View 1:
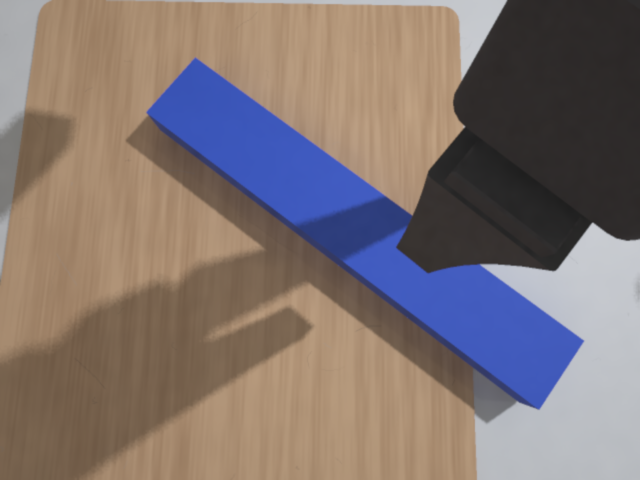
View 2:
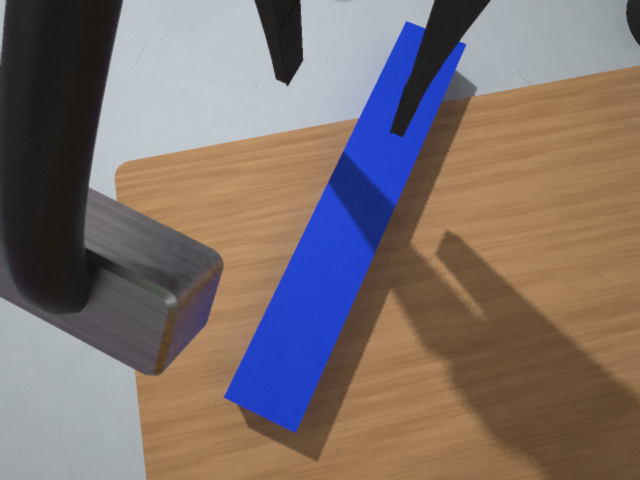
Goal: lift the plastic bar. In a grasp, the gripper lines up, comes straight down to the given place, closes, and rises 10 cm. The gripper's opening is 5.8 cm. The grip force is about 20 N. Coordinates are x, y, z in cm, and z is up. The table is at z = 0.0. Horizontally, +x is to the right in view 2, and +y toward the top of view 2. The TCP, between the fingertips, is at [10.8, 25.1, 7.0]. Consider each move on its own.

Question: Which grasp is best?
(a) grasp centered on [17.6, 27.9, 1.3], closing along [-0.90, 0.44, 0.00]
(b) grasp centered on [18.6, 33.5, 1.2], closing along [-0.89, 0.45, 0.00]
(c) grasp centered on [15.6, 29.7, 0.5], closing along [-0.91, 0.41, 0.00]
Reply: (c)

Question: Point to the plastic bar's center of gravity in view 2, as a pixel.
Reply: [355, 209]

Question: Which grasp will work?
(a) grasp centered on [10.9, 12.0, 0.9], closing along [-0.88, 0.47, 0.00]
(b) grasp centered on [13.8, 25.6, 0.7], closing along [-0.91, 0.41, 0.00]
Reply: (b)

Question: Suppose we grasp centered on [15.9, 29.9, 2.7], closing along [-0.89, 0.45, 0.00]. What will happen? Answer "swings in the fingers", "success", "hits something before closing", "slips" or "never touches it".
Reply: never touches it

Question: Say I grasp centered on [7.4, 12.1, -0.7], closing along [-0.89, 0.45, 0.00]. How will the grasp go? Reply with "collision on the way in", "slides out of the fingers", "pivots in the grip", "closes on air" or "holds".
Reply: collision on the way in
